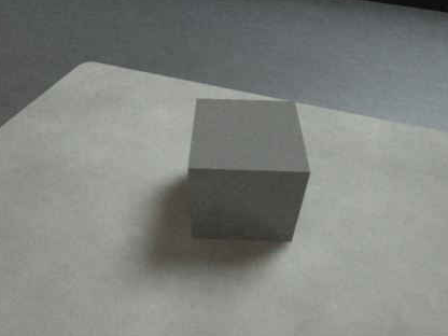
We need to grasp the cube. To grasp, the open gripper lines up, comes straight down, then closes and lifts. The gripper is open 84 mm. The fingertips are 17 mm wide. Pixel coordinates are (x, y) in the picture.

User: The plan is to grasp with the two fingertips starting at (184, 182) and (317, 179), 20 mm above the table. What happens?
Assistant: It's held firmly, and lifts cleanly.
